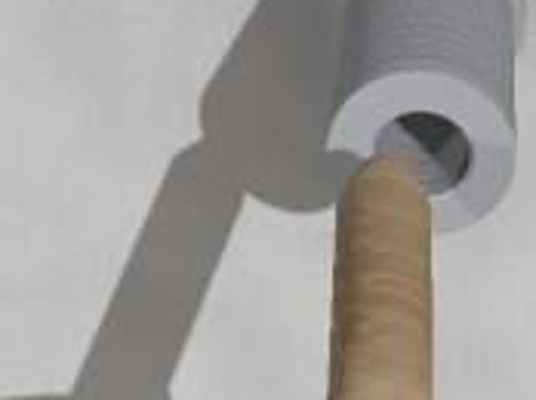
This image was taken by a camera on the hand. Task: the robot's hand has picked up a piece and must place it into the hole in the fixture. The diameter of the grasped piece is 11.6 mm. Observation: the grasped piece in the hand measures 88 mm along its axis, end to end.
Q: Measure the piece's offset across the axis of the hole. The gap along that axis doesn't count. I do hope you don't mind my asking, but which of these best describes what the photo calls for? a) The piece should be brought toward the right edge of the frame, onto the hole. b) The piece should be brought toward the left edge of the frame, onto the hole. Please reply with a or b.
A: a
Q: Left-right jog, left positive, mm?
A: -5 mm
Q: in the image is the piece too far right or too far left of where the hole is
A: too far left
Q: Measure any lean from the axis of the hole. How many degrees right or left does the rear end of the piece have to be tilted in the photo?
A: 2° left.
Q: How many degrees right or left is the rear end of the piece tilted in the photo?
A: 2° right.
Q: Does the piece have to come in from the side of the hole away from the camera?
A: No
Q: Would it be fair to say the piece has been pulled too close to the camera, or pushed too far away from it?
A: pulled
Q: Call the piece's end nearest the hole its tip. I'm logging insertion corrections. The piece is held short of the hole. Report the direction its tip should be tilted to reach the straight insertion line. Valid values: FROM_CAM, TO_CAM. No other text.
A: FROM_CAM
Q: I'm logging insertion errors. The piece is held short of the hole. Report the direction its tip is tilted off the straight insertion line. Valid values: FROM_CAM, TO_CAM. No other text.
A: TO_CAM
